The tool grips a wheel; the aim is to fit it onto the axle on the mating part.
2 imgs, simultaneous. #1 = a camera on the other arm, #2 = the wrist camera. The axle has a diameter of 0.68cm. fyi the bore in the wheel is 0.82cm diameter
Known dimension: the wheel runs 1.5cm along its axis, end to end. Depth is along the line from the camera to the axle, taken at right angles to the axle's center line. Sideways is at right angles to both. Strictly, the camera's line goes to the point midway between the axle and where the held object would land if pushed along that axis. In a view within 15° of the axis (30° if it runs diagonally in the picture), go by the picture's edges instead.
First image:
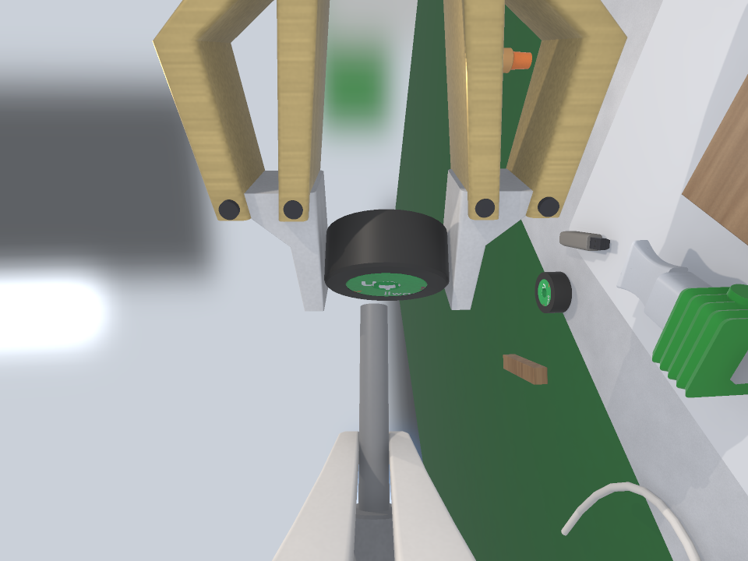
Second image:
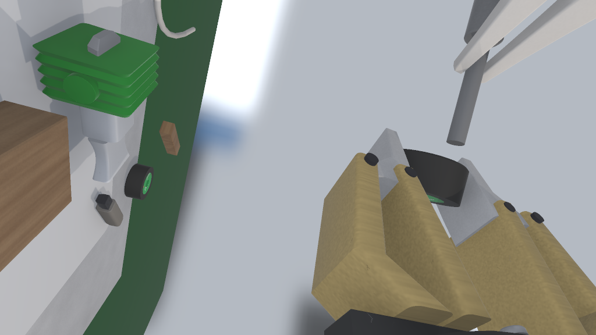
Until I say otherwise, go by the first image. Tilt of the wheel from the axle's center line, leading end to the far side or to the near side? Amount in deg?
0 deg
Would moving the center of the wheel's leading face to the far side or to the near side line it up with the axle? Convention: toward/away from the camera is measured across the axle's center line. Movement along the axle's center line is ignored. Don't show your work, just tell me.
Near side
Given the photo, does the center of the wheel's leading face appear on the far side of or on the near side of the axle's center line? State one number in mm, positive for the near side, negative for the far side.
-10.9
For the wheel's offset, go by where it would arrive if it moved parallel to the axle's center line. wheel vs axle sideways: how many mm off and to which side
3.3 mm, right
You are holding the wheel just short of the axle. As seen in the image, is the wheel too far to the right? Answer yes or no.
Yes
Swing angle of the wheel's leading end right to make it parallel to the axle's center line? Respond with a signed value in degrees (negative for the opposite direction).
+1
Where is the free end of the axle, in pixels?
(374, 306)
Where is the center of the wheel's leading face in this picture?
(386, 285)
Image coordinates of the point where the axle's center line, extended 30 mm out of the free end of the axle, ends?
(374, 199)
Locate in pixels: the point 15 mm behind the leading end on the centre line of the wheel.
(386, 236)
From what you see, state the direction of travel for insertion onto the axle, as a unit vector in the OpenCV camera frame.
[0.00, 0.95, -0.30]
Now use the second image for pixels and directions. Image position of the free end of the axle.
(455, 143)
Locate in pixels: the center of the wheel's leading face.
(425, 161)
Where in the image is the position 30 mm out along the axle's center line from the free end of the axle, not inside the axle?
(436, 214)
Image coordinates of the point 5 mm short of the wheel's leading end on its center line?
(421, 172)
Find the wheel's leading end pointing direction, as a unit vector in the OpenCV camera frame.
[0.30, -0.95, 0.08]
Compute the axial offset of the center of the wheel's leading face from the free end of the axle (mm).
8.7 mm
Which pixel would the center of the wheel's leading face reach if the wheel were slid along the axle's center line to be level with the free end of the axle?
(430, 142)
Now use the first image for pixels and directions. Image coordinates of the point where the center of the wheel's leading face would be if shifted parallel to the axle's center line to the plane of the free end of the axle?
(386, 316)
